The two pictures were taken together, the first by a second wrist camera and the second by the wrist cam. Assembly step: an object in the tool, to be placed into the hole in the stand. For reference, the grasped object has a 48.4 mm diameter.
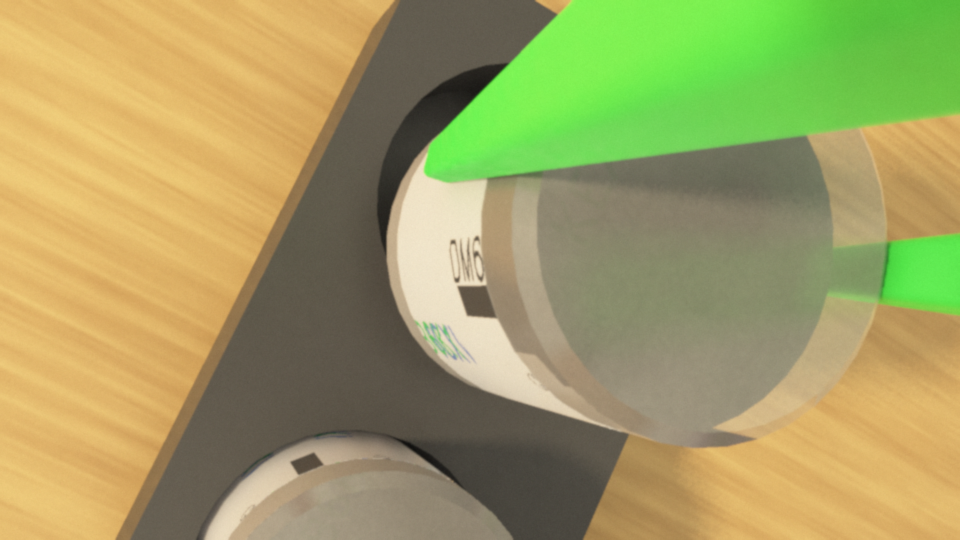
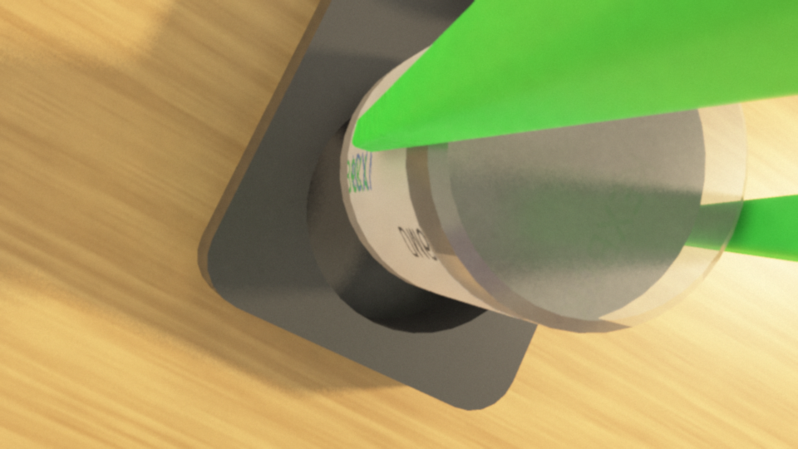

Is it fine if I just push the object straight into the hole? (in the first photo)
No. Move the object 7.5 mm up in the image and 3.7 mm away from the camera. Then guide it straight in.
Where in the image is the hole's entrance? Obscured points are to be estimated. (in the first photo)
[519, 207]
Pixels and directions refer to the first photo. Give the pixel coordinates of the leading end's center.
[525, 250]
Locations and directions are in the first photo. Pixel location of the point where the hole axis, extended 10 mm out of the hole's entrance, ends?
[538, 203]
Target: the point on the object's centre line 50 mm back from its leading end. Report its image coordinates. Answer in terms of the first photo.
[679, 235]
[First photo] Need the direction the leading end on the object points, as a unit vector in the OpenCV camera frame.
[-0.32, 0.02, 0.95]
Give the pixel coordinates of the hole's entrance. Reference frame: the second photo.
[425, 213]
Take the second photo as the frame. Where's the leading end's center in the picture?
[455, 173]
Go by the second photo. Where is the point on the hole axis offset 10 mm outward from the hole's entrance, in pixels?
[441, 212]
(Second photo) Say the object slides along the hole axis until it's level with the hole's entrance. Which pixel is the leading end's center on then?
[437, 176]
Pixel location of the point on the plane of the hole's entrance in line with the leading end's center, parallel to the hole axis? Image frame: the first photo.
[504, 251]
